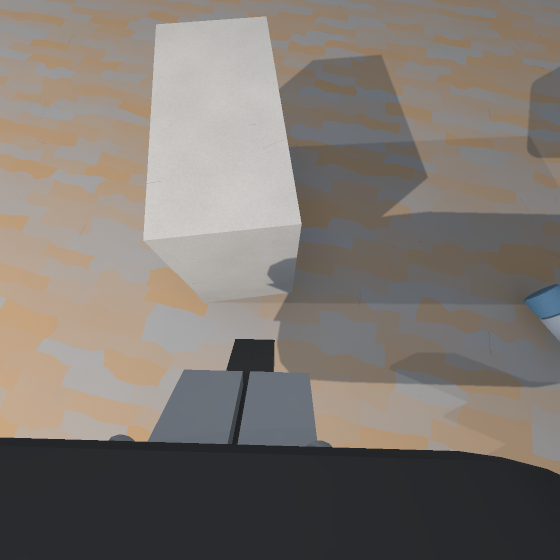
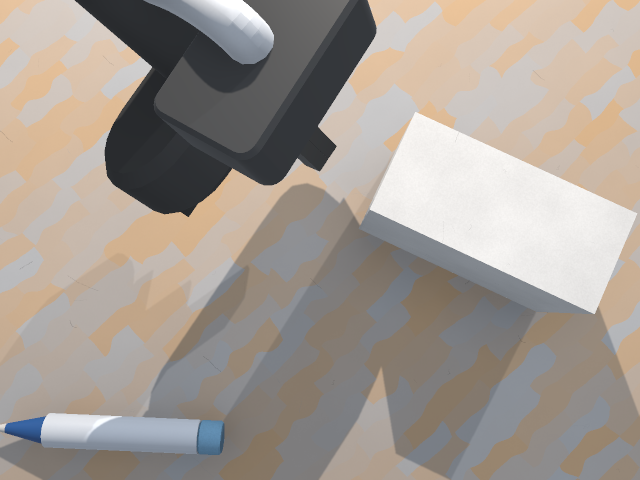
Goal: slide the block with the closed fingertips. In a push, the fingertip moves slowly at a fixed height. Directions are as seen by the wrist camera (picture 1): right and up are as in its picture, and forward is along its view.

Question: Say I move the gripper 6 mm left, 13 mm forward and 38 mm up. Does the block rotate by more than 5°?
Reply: No.

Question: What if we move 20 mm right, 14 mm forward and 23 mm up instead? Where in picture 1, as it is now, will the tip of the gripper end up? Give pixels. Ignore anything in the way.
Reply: (303, 290)
